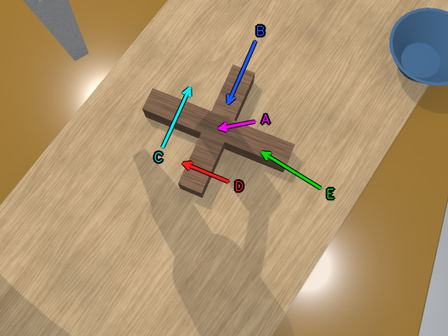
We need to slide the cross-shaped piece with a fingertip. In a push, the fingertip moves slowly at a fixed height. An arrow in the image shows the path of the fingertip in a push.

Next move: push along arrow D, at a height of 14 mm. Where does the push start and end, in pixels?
From [227, 181] to [183, 163]

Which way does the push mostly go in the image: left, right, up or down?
left

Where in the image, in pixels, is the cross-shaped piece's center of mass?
[217, 130]

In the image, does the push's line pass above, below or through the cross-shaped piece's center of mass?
Below it

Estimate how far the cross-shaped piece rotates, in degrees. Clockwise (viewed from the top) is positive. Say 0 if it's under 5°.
23
